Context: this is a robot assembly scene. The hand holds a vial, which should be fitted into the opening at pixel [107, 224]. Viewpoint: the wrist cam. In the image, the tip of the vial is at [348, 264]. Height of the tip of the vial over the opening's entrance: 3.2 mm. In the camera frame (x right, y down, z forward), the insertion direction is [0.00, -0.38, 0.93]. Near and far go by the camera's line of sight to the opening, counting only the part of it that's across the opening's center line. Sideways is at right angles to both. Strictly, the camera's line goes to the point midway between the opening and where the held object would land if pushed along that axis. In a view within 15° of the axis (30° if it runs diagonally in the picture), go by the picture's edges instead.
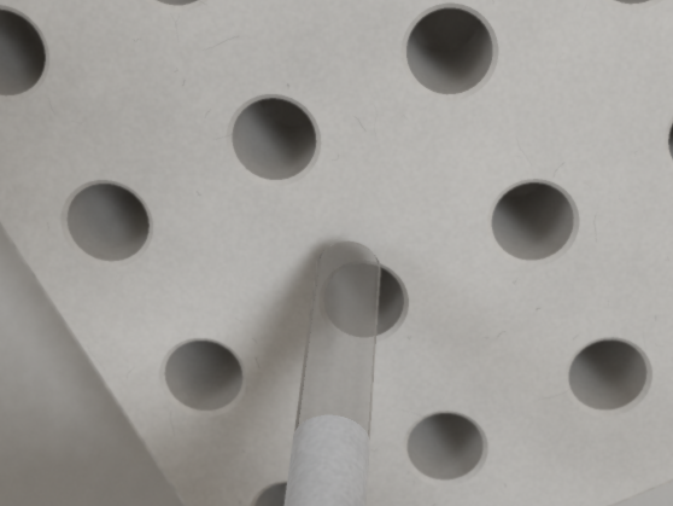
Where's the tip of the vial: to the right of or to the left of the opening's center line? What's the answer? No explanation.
Right
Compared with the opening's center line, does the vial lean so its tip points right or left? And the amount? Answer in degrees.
5° left
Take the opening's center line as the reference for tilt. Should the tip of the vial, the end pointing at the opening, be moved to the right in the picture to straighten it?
Yes
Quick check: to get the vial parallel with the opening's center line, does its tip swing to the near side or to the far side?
Far side
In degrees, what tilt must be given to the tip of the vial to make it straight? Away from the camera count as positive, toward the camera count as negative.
+16°
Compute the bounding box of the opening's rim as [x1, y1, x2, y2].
[66, 184, 148, 262]
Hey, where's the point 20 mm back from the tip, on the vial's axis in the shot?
[339, 358]
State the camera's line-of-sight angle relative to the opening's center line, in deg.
23
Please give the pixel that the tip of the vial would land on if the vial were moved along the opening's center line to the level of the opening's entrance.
[349, 256]
